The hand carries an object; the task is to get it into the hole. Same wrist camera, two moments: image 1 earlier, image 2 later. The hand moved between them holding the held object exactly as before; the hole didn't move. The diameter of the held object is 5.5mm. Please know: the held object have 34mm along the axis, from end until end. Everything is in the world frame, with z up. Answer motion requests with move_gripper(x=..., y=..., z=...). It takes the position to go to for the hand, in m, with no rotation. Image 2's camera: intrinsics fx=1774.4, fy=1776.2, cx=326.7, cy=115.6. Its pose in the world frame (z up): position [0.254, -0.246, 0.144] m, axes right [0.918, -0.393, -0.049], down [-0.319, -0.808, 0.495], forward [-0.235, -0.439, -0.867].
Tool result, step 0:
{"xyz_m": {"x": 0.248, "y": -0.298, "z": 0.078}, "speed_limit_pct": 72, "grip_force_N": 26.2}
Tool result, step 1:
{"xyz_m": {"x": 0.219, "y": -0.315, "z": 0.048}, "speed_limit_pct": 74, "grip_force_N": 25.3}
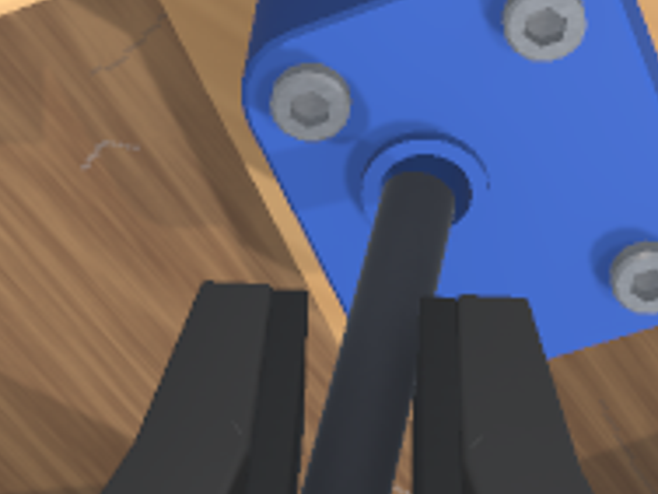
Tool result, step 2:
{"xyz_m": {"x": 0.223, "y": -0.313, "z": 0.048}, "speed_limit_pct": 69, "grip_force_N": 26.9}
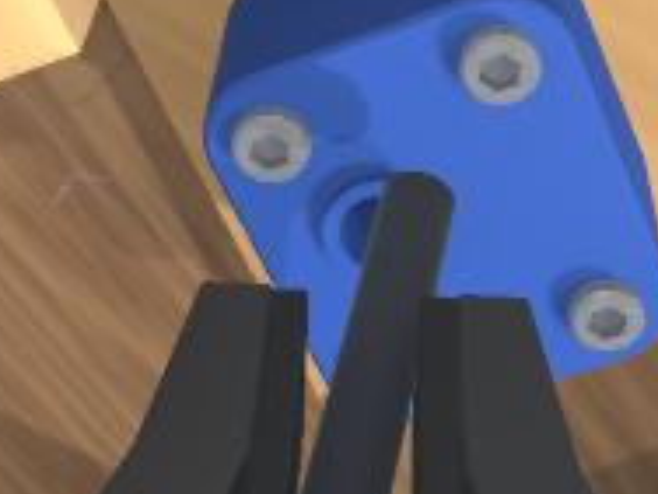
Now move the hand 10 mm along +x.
move_gripper(x=0.233, y=-0.313, z=0.048)
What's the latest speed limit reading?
69%
